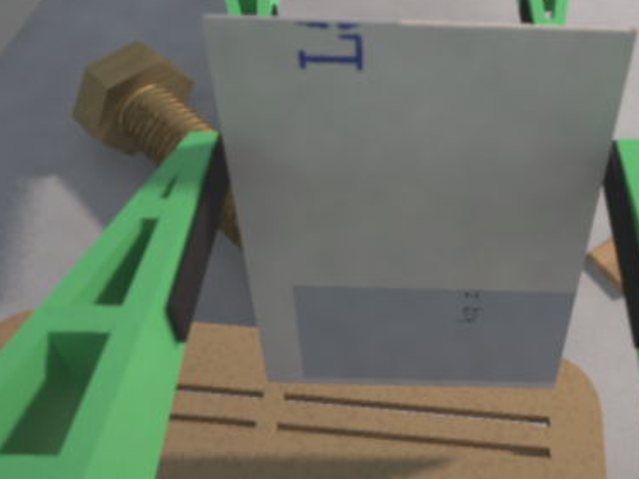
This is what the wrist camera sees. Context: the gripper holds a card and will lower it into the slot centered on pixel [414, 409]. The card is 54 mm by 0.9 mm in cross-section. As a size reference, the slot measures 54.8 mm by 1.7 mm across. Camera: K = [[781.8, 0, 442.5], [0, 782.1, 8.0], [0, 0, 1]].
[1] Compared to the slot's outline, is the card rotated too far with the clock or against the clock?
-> against

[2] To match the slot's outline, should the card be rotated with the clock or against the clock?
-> with

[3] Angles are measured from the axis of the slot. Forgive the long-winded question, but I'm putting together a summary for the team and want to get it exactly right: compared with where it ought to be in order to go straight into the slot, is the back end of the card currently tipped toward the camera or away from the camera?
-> Away

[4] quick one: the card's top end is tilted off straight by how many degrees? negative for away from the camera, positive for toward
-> -2°

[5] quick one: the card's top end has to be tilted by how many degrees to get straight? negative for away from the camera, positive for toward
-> +2°

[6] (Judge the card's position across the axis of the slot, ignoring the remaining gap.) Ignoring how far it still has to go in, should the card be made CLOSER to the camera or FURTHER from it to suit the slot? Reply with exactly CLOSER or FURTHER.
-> FURTHER
